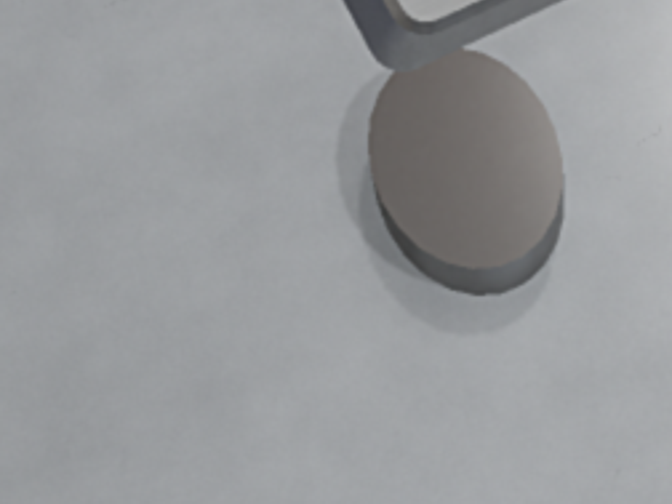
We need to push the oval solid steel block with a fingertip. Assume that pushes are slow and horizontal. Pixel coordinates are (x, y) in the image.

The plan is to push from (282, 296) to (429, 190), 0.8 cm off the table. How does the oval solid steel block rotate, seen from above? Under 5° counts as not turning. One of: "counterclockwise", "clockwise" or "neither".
neither
